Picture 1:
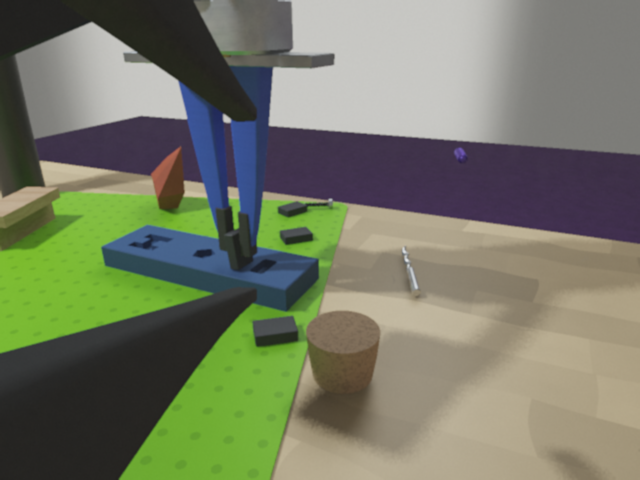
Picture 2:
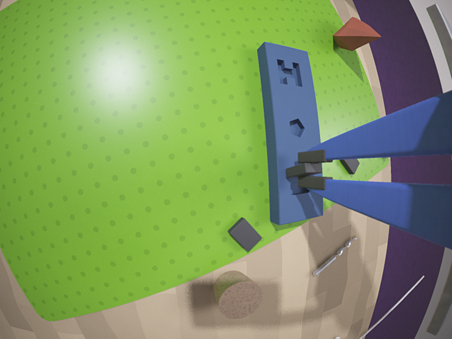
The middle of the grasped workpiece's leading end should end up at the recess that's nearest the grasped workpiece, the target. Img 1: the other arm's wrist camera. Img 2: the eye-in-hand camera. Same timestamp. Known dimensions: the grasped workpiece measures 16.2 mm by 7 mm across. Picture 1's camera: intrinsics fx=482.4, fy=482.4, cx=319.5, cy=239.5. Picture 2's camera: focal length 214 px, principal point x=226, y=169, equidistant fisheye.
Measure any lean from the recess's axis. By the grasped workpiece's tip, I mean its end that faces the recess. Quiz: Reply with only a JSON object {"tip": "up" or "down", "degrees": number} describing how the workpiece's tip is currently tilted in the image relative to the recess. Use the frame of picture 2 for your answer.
{"tip": "down", "degrees": 9.4}
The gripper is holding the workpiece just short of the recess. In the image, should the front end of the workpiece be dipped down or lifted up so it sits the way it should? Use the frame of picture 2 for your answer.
up
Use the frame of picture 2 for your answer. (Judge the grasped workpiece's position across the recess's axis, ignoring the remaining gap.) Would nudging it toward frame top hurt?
Yes
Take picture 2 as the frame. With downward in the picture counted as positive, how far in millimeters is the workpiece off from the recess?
-11 mm
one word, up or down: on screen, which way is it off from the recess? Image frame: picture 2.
up
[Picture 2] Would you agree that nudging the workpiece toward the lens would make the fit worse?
Yes
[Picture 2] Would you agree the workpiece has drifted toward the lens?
Yes
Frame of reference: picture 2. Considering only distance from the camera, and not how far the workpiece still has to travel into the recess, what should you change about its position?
Move it farther from the camera
